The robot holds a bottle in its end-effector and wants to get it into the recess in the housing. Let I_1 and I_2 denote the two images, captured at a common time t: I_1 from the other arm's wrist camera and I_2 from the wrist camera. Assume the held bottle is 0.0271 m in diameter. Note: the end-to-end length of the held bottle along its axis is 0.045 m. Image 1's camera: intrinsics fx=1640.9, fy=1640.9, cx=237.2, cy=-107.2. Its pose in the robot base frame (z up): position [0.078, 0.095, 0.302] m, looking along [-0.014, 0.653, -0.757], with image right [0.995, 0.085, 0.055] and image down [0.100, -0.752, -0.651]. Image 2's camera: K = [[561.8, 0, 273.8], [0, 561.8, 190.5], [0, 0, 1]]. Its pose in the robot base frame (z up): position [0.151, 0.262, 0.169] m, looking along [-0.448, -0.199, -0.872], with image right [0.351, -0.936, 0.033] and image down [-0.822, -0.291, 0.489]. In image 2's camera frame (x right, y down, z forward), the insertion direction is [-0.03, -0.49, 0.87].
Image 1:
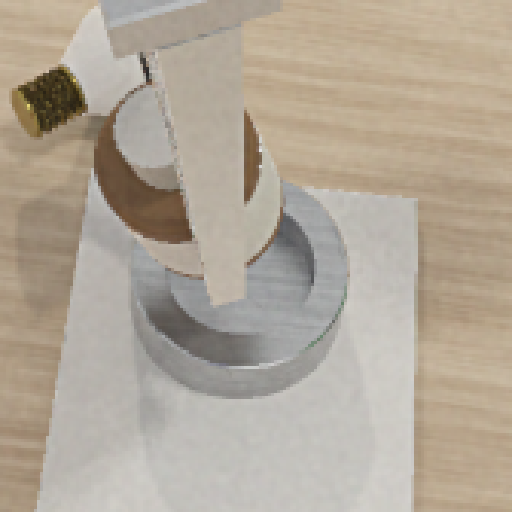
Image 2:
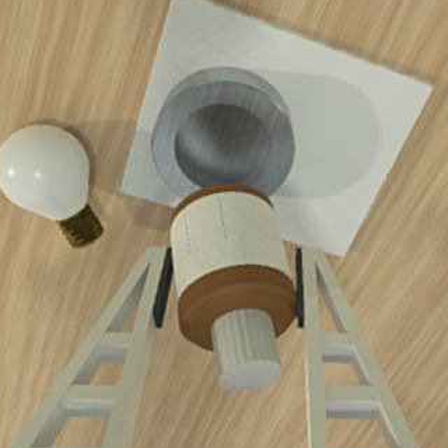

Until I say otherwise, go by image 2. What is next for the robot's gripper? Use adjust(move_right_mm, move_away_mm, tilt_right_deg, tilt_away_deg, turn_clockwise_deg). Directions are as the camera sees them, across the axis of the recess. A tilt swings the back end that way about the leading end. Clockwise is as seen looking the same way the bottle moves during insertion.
adjust(-1.3, -6.8, -11, -15, 0)
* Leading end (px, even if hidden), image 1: [211, 207]
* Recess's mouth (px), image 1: [240, 264]
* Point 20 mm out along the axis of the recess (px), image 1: [246, 211]
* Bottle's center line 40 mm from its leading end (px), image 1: [163, 136]
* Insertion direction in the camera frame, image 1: [-0.05, 0.65, 0.76]
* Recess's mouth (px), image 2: [223, 150]
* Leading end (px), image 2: [221, 215]
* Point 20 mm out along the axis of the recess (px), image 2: [220, 182]
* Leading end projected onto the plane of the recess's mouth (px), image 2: [225, 171]
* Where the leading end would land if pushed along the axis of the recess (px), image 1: [205, 273]
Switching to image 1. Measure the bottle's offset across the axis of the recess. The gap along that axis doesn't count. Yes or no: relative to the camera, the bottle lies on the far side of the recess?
No
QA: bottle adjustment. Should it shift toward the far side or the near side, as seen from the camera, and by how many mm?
Far side, 2.8 mm
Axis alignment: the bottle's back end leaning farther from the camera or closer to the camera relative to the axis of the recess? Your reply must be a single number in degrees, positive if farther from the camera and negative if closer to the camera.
-15
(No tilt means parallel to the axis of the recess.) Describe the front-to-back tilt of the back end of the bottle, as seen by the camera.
Leaning toward the camera
